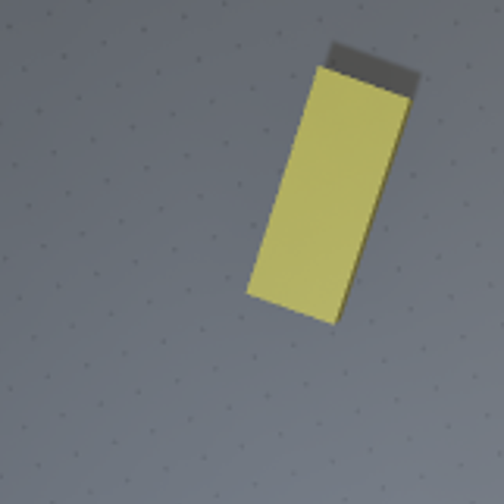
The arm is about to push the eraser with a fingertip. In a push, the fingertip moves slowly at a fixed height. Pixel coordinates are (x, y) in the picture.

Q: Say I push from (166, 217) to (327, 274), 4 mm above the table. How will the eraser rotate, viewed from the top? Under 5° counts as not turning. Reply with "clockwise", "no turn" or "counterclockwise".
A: counterclockwise
